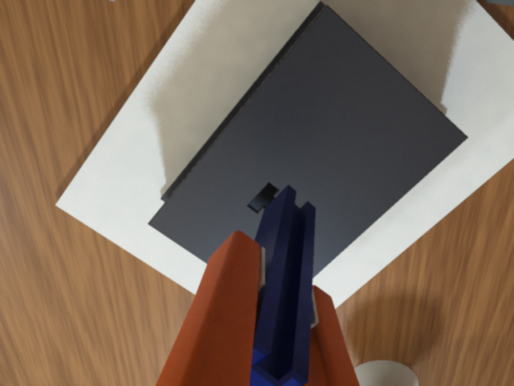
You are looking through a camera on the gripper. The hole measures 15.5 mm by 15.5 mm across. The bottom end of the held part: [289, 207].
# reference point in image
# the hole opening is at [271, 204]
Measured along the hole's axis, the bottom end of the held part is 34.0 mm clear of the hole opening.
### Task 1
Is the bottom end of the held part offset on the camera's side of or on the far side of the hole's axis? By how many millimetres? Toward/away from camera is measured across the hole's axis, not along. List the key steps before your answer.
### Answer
Tip at [289, 207], hole at [271, 204]
Gap along the axis ≈ 34.0 mm
Pushed straight in, it lands at [287, 171]
Its miss has a component of 32.7 px towards the camera
Scale that way ≈ 2.0 px/mm
Offset = 32.7 / 2.0 = 16.4 mm
Answer: camera's side, 16.4 mm
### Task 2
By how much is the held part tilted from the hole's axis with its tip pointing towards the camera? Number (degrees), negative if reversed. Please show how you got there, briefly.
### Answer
If it were straight, the held part would be seen about 28° from end-on
It's seen about 23° from end-on
Its tail end leans 28 - 23 = 5° towards the camera, so its tip points away from the camera
Answer: -5
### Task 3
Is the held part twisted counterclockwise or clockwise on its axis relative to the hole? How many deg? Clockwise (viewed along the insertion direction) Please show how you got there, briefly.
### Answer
Across its tip, its midline runs from [278, 197] to [301, 217]
Matched to the hole, that would run from [277, 197] to [301, 217]
So it's rolled about 1° clockwise
Answer: clockwise, 1°
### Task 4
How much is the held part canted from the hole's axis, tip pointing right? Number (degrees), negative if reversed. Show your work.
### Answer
Tip at [289, 207]
50 mm back along its center line: [276, 280]
If it were straight, that would be at [295, 294]
The difference has a component of 18.7 px left
At about 3.71 px/mm, that's 18.7 / 3.71 = 5.0 mm
Its tail end leans asin(5.0 / 50) = 6° that way, so its tip points right
Answer: +6
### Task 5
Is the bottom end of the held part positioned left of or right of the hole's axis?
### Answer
right
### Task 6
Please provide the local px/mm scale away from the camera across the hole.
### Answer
1.9
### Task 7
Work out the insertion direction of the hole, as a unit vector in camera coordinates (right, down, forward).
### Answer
[0.04, -0.45, 0.89]
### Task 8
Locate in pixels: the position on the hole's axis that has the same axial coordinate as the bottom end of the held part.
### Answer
[270, 244]
